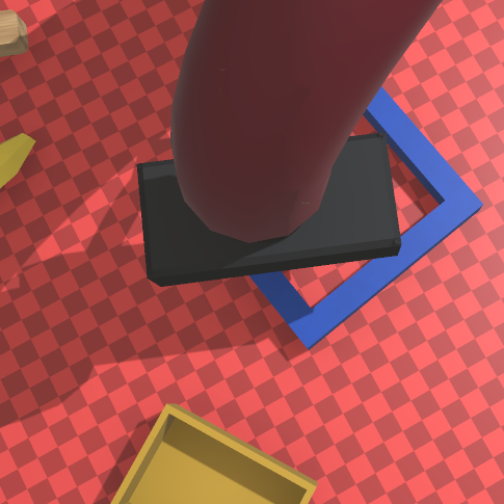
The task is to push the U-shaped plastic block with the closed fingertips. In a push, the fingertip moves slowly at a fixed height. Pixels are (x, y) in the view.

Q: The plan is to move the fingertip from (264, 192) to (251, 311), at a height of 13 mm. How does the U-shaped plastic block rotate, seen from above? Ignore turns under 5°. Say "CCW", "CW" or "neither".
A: CCW
